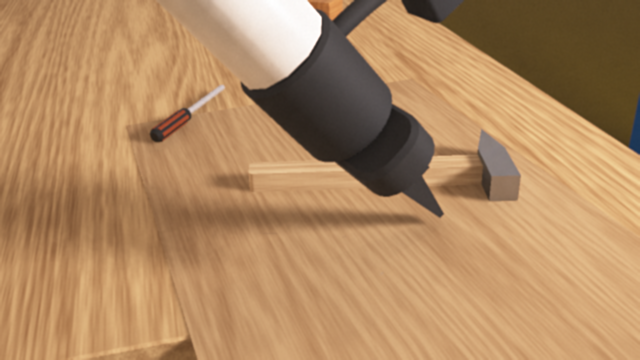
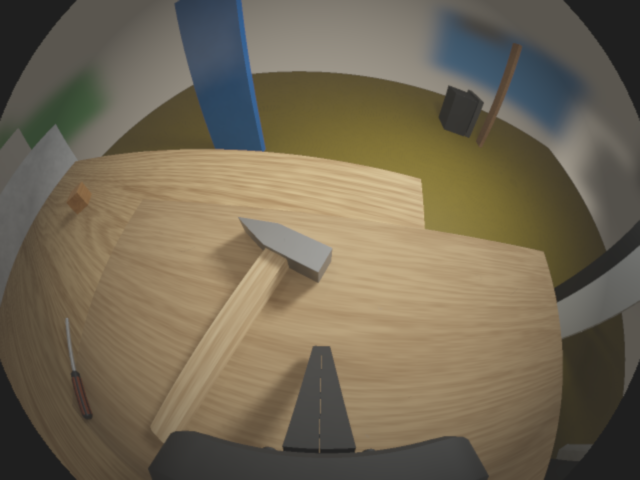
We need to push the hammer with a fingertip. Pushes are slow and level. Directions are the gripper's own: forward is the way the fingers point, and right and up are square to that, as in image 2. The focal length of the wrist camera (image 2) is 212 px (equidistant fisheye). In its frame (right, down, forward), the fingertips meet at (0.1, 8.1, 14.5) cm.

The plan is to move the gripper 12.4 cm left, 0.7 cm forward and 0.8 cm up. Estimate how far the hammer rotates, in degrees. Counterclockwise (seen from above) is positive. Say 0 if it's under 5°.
-30
